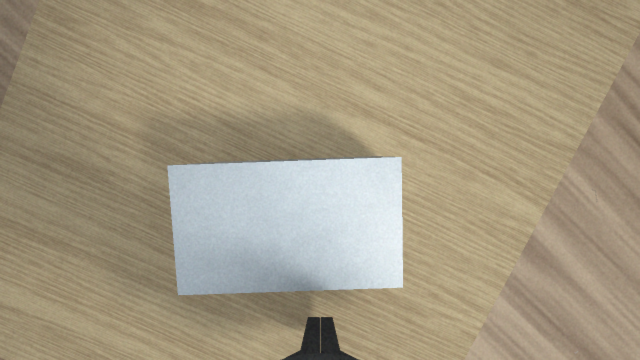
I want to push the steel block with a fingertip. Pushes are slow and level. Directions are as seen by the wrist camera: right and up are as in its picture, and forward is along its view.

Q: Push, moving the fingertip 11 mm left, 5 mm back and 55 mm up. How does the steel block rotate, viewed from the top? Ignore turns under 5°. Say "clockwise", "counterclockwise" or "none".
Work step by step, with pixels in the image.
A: The push goes from (320, 338) to (296, 224).
In the image, it goes mostly up.
The center of mass is at (292, 215).
The push's line passes through the center of mass.
Pushing up, through the center of mass, slides it with almost no turn.
Answer: none
